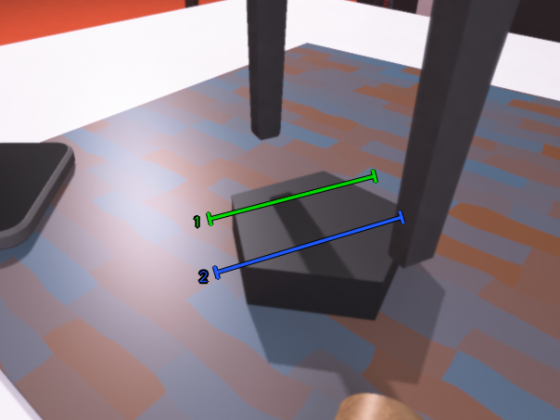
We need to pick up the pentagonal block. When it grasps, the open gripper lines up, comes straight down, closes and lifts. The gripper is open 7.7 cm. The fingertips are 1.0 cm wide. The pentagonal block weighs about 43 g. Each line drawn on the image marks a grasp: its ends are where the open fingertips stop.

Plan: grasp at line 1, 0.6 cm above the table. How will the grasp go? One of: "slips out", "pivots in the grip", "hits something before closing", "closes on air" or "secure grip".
slips out
